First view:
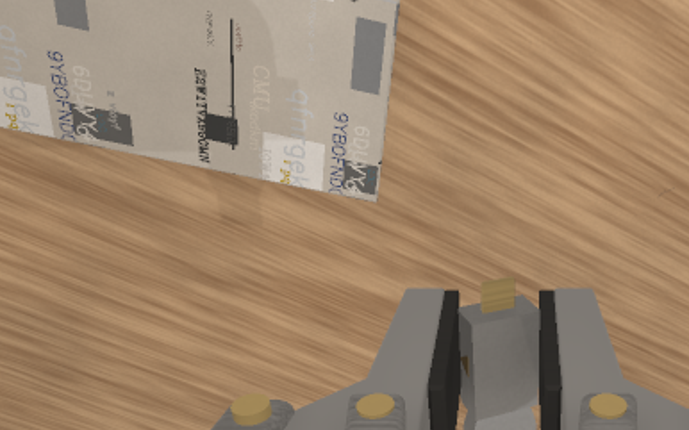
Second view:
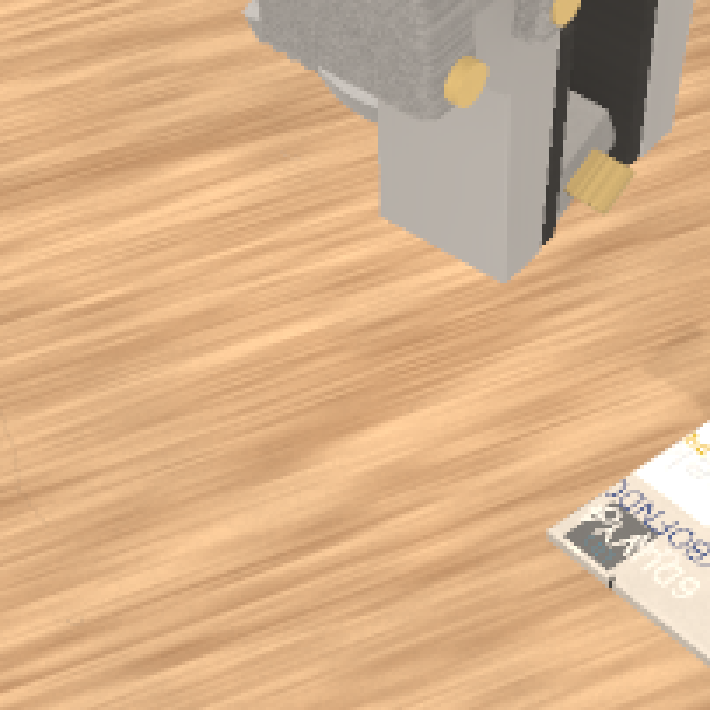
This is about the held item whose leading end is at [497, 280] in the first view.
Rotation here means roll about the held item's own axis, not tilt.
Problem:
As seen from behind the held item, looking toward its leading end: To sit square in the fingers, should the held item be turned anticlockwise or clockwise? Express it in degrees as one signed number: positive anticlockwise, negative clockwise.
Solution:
25.3
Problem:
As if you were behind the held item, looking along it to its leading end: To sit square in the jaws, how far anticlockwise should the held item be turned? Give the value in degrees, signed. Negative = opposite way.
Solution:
25.3
